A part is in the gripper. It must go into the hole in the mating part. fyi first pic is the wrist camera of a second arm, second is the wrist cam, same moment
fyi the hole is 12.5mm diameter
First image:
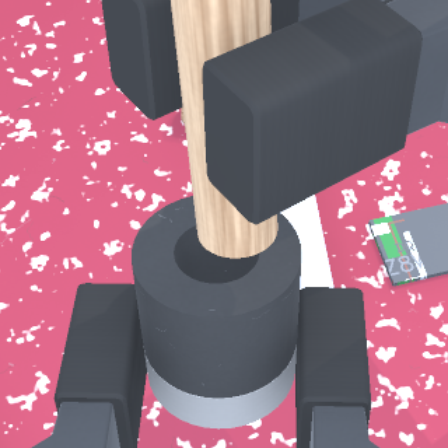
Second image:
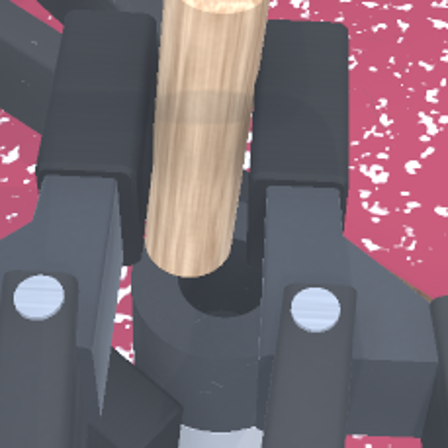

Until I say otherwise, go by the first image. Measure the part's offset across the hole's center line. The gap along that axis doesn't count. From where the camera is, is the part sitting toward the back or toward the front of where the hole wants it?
front
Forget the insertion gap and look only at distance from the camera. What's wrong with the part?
Too close to the camera.
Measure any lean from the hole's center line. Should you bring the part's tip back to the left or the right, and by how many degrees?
The left, 2.2°
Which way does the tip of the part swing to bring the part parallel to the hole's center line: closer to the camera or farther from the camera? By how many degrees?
2.4° farther
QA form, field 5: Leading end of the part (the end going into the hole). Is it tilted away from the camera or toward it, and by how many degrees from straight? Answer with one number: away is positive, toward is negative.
-2.4°
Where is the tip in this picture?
(237, 233)
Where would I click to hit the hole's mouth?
(216, 251)
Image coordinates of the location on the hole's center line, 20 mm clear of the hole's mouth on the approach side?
(212, 145)
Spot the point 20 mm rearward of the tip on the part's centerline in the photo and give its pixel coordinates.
(229, 113)
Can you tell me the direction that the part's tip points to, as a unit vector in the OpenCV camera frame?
[0.02, 0.68, 0.73]
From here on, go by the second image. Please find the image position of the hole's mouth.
(225, 276)
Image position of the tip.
(187, 243)
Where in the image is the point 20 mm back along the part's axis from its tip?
(199, 145)
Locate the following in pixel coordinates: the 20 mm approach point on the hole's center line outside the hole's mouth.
(230, 185)
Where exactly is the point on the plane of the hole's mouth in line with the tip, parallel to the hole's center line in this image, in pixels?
(187, 276)
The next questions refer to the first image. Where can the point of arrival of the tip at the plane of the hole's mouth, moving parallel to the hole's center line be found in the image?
(238, 270)
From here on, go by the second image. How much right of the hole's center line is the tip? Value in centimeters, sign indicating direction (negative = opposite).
-0.50
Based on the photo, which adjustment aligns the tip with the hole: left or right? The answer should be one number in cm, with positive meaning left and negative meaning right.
-0.50
